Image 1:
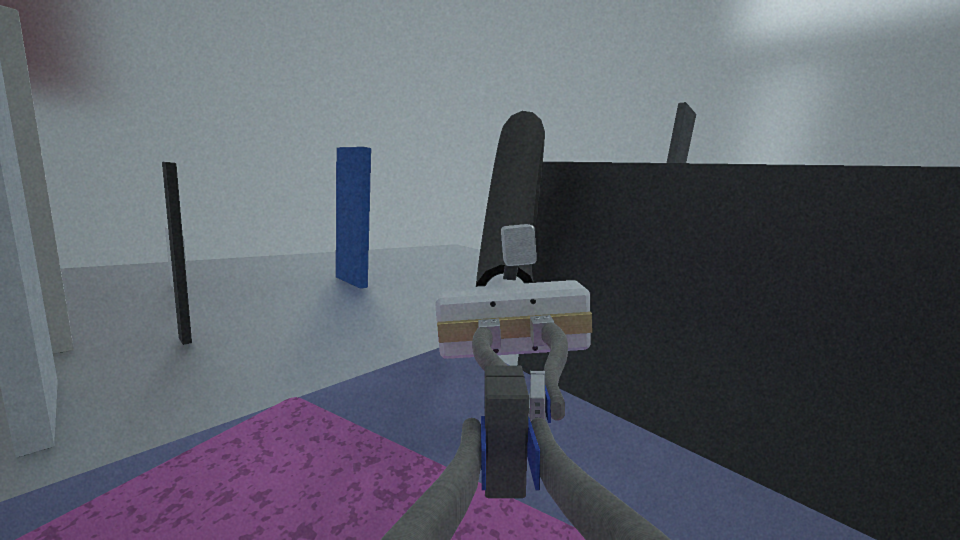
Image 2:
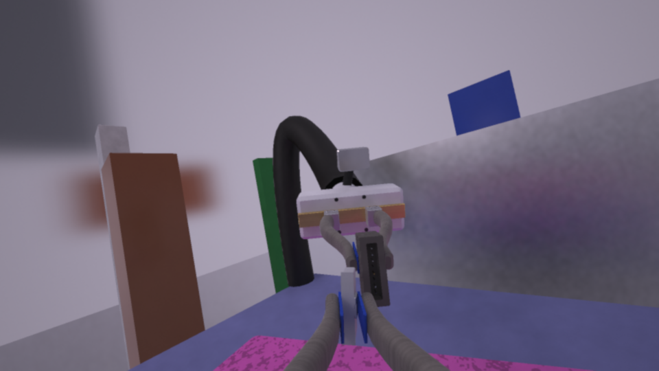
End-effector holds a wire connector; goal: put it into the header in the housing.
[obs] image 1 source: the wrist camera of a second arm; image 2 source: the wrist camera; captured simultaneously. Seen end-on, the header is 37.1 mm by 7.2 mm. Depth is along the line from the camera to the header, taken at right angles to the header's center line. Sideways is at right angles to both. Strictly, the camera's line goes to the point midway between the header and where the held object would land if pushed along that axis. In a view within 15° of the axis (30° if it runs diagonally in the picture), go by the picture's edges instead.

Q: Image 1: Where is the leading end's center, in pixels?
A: (538,430)
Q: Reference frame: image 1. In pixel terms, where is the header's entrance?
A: (502,411)
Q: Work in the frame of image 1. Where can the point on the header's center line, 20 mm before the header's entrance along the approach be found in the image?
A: (500,387)
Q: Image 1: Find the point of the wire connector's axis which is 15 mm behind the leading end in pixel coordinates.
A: (538,408)
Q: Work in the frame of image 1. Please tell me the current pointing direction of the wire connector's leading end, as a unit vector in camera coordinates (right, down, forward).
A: [-0.17, 0.32, -0.93]
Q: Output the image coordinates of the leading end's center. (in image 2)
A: (351,297)
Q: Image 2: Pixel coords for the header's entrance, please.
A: (374,271)
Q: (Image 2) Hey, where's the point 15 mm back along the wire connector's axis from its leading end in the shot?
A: (348,305)
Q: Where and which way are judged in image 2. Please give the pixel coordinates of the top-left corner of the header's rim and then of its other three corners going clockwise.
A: (366,243), (376,242), (382,299), (371,300)
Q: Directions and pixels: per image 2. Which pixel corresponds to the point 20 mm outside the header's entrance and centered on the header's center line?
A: (380,281)
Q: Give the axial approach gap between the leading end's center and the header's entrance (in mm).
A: 4.8 mm
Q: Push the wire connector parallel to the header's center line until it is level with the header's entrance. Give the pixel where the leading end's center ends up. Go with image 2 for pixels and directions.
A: (350,294)
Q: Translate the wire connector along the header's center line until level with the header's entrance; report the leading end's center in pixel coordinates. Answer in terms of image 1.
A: (539,437)
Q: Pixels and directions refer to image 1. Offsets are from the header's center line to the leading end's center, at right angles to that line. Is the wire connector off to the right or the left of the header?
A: It's off to the right.
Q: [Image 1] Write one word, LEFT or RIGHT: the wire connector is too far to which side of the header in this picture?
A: RIGHT
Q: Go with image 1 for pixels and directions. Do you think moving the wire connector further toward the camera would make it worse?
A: No
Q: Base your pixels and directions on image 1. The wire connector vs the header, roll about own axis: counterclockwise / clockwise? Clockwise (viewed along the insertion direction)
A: clockwise
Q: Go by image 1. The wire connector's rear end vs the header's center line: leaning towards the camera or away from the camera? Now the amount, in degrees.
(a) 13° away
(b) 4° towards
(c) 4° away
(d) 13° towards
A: b
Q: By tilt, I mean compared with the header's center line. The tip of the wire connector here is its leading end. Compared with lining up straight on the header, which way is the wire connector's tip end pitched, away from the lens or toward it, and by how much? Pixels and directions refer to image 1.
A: Away from the lens, 4°
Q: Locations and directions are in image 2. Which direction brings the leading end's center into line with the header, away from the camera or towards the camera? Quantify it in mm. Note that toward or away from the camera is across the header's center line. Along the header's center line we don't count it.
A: towards, 7.8 mm
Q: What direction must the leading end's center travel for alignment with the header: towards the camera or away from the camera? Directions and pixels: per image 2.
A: towards
